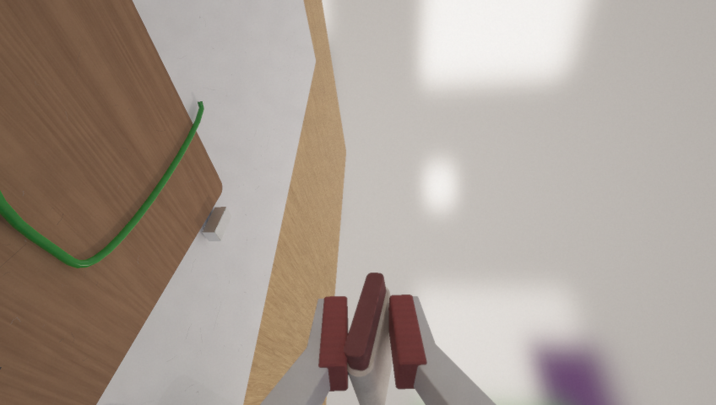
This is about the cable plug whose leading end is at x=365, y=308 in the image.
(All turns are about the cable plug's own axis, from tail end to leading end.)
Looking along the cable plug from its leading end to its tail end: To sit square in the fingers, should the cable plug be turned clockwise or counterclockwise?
counterclockwise
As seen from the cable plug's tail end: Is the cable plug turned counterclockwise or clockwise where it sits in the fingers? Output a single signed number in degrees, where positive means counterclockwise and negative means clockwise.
17
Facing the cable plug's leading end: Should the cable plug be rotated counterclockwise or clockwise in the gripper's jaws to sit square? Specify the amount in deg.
17° counterclockwise
